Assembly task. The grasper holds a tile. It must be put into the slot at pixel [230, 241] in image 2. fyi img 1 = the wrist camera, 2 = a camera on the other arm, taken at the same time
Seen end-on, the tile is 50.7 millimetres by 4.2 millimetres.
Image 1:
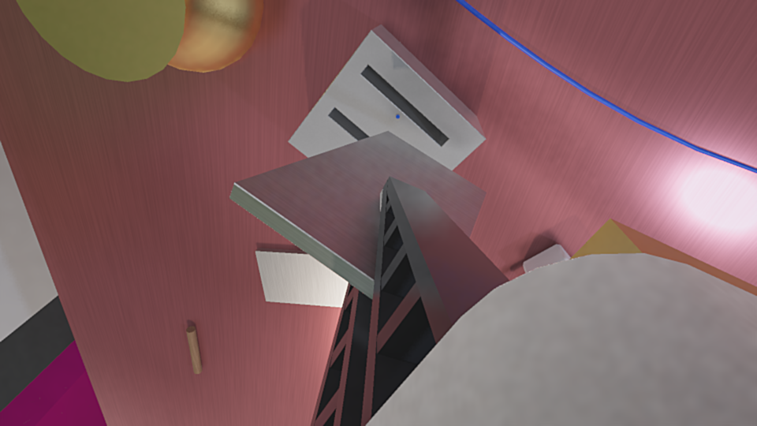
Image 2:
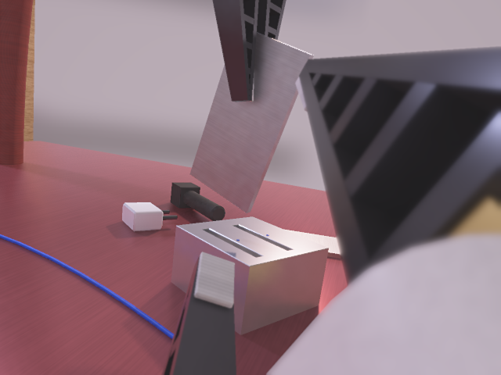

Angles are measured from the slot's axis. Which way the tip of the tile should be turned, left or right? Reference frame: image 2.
It should be turned to the right.
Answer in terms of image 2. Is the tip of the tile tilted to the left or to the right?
The tip is tilted to the left.
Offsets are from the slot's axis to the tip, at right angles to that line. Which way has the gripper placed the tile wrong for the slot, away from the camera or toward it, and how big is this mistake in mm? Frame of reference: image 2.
Away from the camera, 20.2 mm.
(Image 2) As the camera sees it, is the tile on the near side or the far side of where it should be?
the far side
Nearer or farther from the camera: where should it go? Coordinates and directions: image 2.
nearer
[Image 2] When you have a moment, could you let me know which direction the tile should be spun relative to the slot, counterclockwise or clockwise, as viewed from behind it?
Clockwise
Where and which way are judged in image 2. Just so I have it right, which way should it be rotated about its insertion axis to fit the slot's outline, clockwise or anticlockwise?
Clockwise
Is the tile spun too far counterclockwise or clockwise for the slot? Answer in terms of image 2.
Counterclockwise
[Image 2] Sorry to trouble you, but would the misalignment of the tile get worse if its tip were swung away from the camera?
Yes
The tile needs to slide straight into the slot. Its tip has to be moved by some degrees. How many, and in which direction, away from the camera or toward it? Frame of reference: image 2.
13 degrees, toward the camera.
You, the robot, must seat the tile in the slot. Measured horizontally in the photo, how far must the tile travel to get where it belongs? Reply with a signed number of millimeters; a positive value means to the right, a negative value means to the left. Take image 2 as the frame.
+10.9 mm
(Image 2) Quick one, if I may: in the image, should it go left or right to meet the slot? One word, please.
right
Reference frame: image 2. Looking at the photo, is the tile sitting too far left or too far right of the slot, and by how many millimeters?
Too far left, 10.9 mm
